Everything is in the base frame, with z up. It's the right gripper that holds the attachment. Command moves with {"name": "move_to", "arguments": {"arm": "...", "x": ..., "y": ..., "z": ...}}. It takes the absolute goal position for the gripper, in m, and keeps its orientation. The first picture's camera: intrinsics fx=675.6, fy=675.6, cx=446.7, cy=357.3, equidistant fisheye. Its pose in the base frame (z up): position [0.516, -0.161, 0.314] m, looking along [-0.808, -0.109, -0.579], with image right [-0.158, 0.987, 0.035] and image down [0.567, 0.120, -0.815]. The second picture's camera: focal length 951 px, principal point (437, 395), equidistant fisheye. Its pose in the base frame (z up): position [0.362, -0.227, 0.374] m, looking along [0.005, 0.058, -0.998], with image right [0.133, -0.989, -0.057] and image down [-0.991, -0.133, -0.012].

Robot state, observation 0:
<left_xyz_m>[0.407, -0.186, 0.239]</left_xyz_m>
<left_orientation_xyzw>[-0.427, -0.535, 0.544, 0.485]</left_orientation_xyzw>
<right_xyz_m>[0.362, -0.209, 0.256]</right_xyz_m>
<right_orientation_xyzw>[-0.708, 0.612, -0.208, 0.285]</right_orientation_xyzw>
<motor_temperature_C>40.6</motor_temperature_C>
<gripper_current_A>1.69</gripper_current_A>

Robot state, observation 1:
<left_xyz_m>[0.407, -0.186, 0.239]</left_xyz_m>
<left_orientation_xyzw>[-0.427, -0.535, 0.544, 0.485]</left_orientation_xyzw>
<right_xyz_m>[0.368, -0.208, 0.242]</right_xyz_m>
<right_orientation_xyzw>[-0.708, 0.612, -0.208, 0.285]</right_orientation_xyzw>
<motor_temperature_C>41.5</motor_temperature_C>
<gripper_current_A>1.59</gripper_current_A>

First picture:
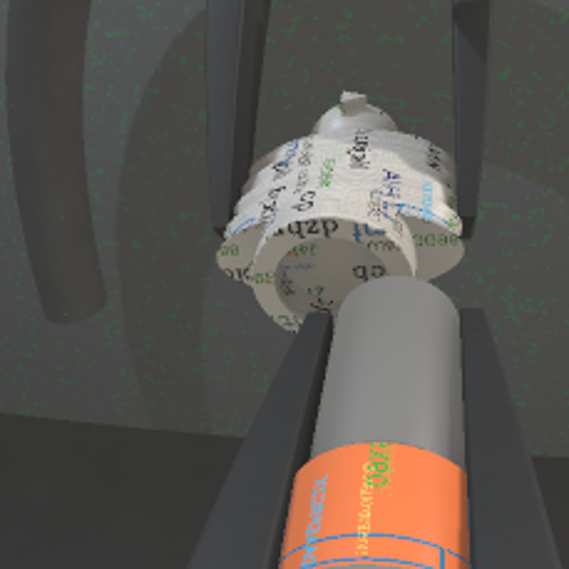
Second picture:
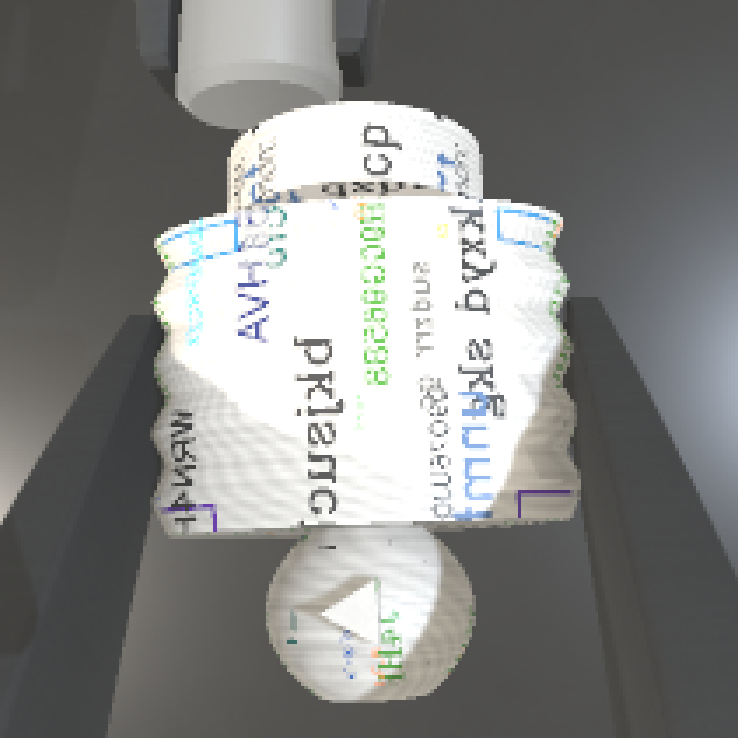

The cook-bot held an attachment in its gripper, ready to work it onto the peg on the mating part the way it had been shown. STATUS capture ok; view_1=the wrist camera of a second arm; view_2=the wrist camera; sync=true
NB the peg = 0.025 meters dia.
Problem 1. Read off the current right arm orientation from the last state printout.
[-0.708, 0.612, -0.208, 0.285]
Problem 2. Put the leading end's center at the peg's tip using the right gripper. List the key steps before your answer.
Now at [0.368, -0.208, 0.242]
Move by [0.008, 0.016, -0.003]
x: 0.368 + 0.008 = 0.376
y: -0.208 + 0.016 = -0.192
z: 0.242 - 0.003 = 0.239
Answer: {"name": "move_to", "arguments": {"arm": "right", "x": 0.376, "y": -0.192, "z": 0.239}}
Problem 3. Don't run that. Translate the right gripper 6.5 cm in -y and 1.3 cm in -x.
{"name": "move_to", "arguments": {"arm": "right", "x": 0.355, "y": -0.273, "z": 0.242}}
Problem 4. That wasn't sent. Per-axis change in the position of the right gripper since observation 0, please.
[0.006, 0.001, -0.014]
